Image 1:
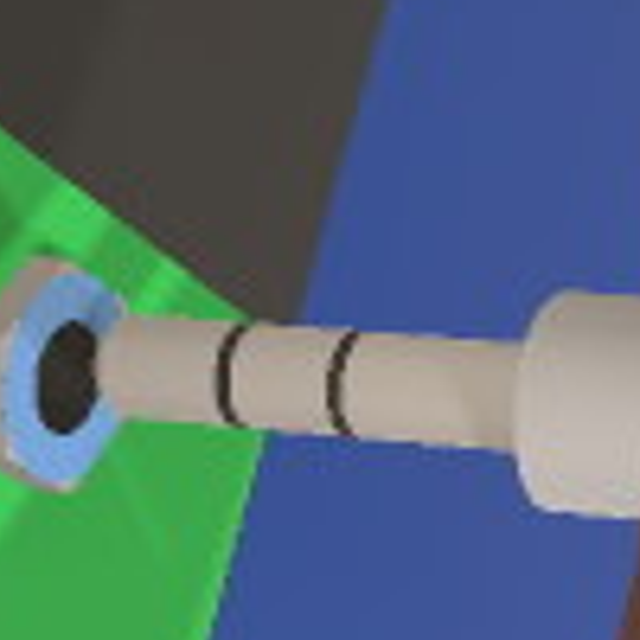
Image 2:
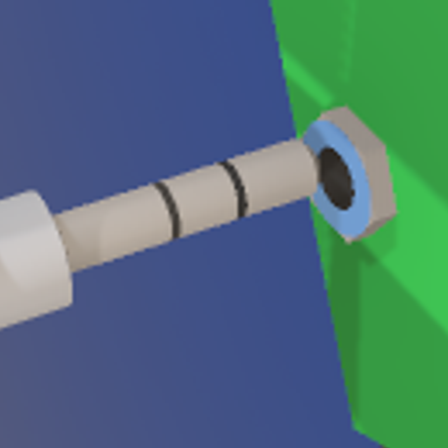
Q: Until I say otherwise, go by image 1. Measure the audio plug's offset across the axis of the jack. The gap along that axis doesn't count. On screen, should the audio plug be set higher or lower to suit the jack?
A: lower
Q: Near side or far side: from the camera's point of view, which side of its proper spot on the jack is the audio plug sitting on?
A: Far side
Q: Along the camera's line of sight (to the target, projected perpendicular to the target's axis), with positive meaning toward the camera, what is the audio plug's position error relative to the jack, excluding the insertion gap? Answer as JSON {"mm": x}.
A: {"mm": -2.2}
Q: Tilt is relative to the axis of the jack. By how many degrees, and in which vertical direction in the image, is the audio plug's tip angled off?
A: 2.3° down
